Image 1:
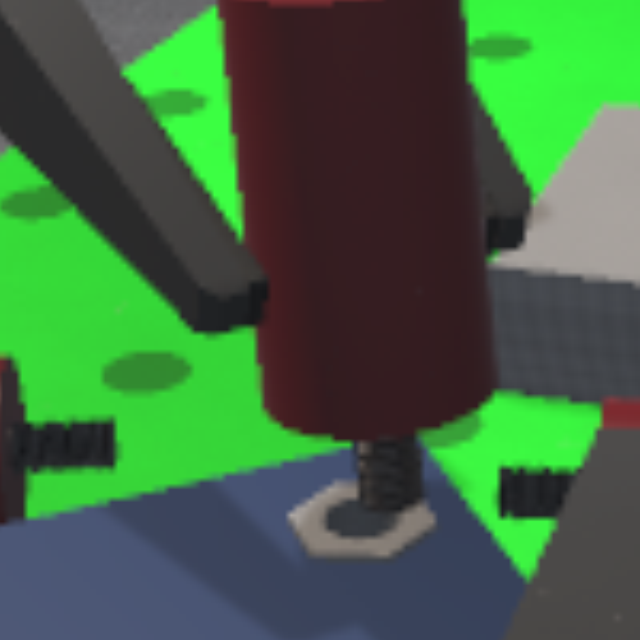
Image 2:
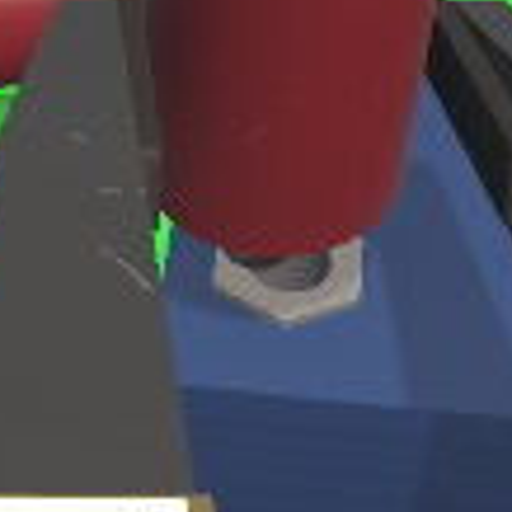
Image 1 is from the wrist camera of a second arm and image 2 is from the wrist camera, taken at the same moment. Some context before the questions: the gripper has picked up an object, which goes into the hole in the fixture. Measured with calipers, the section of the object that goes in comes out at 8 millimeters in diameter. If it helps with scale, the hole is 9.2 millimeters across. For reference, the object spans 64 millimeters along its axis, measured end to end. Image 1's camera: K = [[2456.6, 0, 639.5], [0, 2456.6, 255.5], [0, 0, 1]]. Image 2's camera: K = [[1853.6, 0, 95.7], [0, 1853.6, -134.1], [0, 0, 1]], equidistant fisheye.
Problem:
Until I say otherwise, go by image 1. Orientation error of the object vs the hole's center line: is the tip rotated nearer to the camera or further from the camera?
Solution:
nearer
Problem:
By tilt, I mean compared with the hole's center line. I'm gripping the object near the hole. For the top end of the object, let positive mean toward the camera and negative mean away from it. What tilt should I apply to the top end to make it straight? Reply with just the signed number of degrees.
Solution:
5
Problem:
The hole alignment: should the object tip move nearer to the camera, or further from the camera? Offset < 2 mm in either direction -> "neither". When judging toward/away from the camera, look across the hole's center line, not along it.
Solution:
neither
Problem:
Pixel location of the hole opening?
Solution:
(362, 517)
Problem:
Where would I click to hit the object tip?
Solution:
(392, 499)
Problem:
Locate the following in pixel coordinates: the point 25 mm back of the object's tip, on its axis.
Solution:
(372, 301)
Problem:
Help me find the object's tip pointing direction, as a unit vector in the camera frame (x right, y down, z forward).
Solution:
[0.05, 0.93, 0.37]
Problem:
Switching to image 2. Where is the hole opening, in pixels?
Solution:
(289, 260)
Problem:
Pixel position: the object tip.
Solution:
(256, 242)
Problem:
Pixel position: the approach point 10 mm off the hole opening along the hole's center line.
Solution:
(298, 191)
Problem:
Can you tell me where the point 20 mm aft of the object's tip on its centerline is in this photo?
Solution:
(274, 112)
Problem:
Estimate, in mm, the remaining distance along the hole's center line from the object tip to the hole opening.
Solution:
1.8 mm
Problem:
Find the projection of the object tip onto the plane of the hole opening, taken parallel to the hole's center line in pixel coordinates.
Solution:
(255, 254)
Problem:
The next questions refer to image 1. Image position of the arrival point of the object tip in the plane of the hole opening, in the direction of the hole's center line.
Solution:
(393, 512)
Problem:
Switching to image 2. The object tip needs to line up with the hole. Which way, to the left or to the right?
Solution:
right
